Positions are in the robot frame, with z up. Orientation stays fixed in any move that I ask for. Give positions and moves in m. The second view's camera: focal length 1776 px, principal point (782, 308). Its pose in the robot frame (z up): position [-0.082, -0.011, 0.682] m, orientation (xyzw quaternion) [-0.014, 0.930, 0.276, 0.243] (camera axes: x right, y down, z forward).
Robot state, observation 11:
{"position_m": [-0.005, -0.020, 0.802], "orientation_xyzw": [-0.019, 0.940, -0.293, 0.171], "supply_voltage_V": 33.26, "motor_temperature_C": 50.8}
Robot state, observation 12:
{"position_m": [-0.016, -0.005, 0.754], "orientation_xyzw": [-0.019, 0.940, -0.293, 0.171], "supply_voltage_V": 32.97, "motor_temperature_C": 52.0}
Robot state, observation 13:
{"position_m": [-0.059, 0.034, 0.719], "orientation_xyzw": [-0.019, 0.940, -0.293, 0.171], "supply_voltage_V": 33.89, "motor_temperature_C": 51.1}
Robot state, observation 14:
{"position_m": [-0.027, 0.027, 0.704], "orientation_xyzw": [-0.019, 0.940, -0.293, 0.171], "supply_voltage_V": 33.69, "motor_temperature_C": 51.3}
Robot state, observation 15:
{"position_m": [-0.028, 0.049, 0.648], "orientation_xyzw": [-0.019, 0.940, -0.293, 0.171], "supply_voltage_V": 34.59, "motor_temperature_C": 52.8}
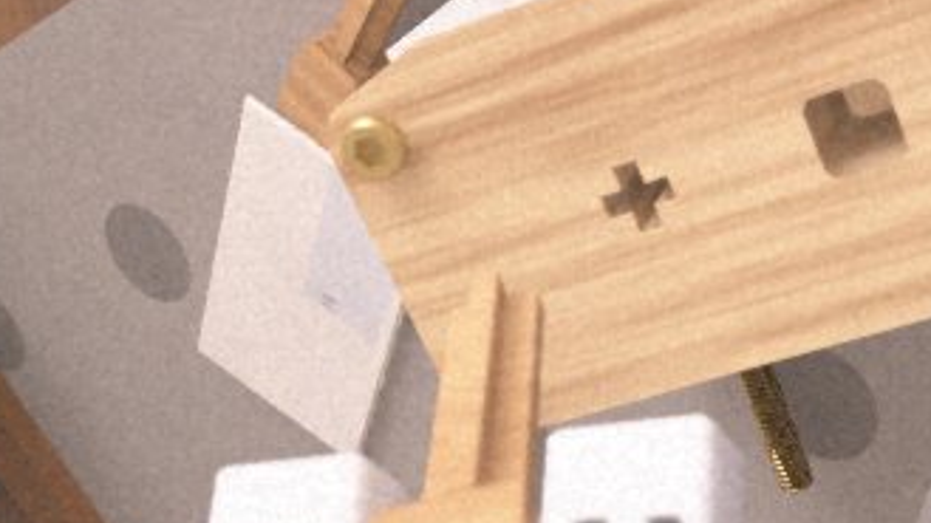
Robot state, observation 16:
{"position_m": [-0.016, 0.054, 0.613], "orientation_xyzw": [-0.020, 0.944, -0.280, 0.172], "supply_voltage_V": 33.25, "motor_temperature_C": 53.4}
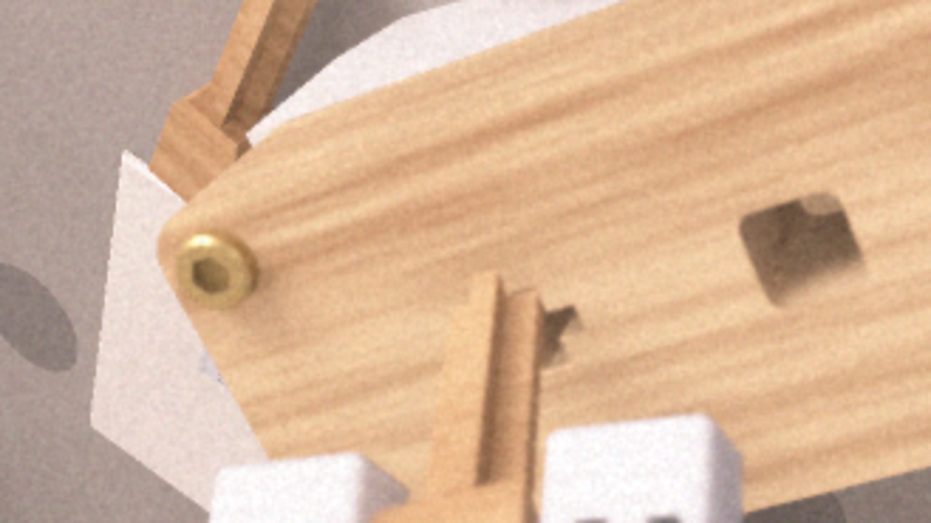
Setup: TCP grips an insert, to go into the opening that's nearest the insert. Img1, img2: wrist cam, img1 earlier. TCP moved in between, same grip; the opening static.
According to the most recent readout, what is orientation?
[-0.020, 0.944, -0.280, 0.172]
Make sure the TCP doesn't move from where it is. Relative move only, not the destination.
[0.000, 0.000, 0.000]
